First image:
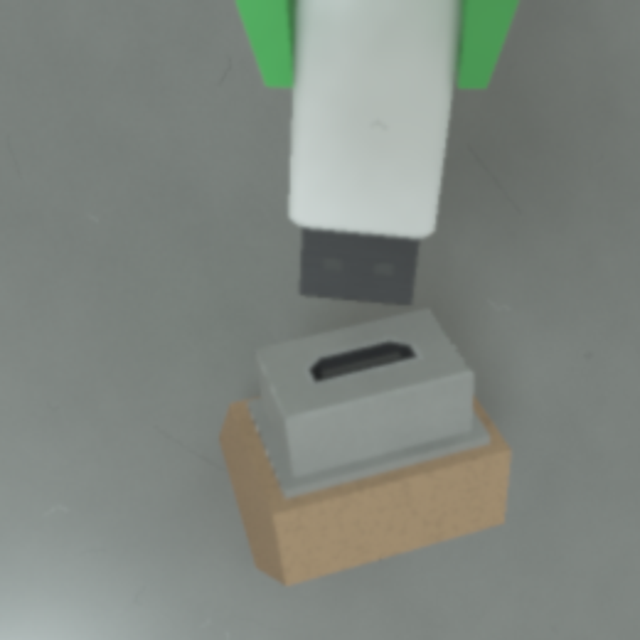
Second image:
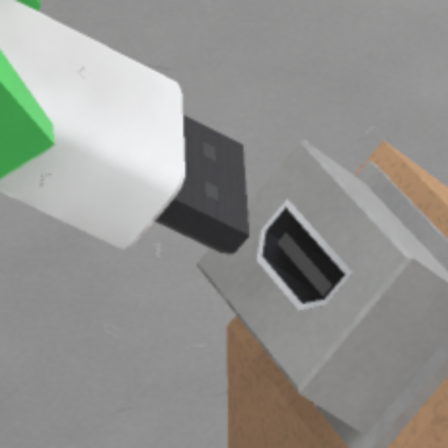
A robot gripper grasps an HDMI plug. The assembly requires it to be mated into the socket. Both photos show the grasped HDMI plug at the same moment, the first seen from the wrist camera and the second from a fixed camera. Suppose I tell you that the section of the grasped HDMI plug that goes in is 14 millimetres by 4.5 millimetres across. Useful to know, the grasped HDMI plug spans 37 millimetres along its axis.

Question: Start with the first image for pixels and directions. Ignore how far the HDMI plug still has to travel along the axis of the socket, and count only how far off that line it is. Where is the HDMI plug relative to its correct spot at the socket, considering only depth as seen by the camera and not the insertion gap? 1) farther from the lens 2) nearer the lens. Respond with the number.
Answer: 2
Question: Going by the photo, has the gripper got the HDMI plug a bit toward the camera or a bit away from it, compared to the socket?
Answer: A bit toward the camera, 1.0 mm.
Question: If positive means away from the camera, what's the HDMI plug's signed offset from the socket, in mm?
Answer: -1.0 mm
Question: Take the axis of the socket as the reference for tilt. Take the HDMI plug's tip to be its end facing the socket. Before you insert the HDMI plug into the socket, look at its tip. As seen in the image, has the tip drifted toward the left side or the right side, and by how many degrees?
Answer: The left side, 8 degrees
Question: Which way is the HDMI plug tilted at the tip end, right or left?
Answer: Left
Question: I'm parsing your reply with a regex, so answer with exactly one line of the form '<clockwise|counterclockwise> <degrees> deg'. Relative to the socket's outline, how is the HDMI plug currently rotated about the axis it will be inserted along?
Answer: clockwise 20 deg
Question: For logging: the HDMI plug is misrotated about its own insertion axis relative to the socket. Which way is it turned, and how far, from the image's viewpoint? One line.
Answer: clockwise 20 degrees
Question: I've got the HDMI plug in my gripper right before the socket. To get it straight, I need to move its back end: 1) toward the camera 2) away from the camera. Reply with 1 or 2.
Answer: 1
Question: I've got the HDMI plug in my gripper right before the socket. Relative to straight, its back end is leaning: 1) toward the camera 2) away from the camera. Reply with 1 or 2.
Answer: 2
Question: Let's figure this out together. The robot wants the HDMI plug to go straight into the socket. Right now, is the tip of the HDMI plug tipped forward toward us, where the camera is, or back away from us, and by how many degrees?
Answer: Forward toward us, 12 degrees.
